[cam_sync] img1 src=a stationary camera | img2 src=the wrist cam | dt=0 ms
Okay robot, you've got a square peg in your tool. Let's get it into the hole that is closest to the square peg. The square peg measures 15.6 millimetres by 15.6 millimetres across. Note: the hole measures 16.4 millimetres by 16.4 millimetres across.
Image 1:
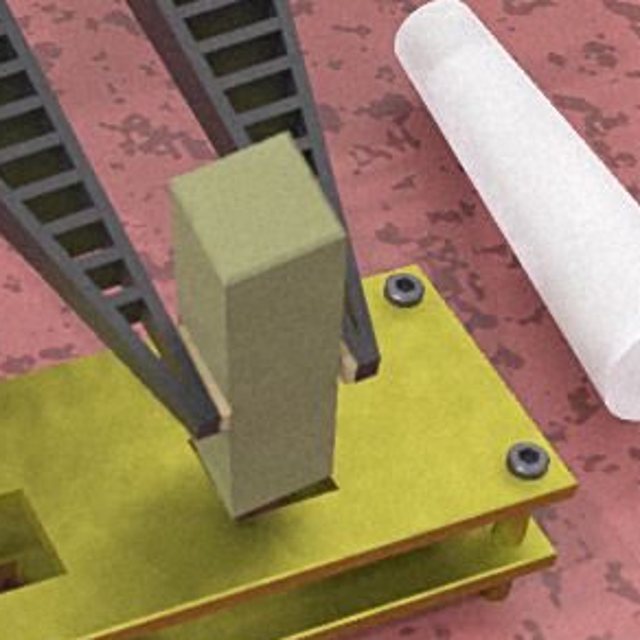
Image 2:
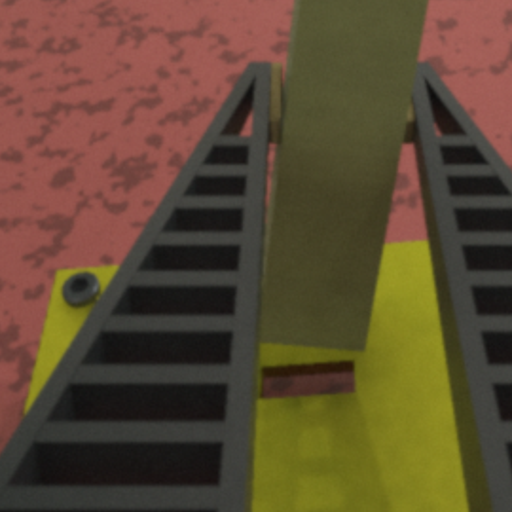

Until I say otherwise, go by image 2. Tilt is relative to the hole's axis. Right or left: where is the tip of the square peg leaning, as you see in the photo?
left

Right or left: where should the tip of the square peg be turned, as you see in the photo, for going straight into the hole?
right

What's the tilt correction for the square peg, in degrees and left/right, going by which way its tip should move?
15° right

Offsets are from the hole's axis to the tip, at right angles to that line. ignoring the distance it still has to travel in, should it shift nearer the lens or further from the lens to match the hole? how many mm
nearer the lens, 2 mm

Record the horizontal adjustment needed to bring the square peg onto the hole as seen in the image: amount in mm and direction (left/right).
2 mm left

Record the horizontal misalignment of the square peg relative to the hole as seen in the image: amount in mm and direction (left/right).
2 mm right

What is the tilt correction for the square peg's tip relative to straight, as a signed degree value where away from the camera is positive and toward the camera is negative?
+12°

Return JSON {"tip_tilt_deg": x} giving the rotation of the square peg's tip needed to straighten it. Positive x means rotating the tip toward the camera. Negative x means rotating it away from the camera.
{"tip_tilt_deg": -12}
